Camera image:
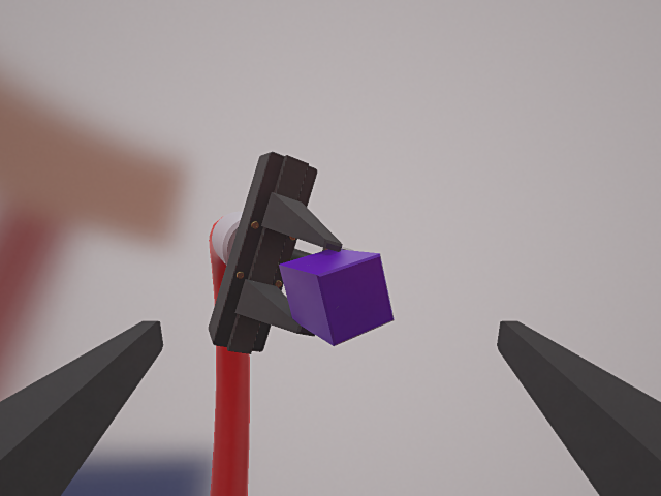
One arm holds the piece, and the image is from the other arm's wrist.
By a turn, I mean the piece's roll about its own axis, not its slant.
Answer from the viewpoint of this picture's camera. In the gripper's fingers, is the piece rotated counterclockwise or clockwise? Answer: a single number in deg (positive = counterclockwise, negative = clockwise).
30.5
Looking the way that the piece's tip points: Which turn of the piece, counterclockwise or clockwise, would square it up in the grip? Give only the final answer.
Counterclockwise
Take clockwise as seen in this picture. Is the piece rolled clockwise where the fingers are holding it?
No
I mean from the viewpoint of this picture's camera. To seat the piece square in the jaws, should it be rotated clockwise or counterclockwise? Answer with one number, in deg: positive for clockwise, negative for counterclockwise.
30.5
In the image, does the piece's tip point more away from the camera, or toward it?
Toward
